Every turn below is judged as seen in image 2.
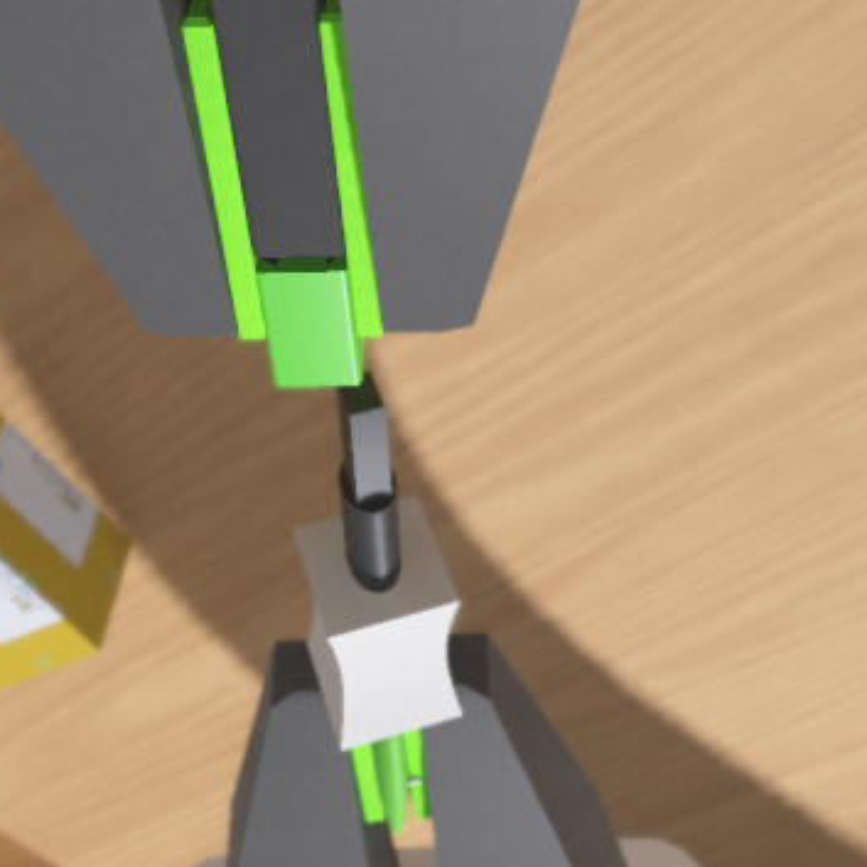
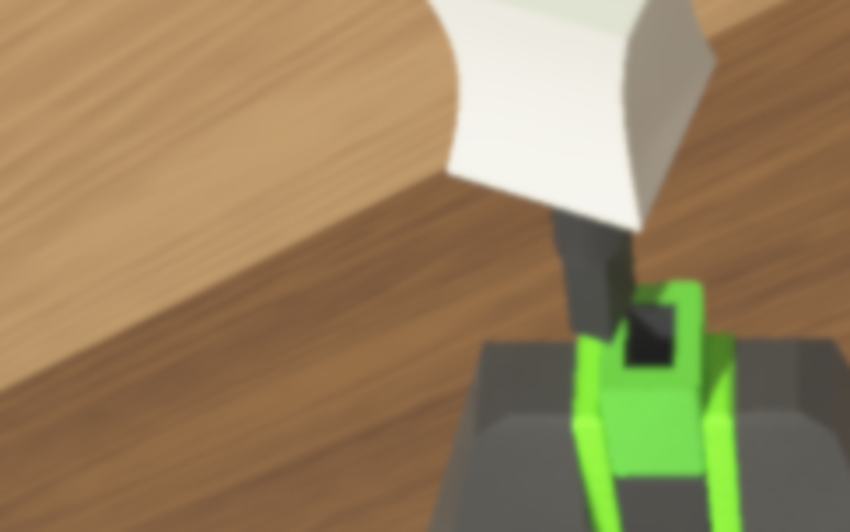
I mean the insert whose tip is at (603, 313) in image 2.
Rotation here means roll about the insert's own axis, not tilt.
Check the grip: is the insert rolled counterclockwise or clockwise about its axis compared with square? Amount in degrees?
17° clockwise
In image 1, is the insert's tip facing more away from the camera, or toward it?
toward
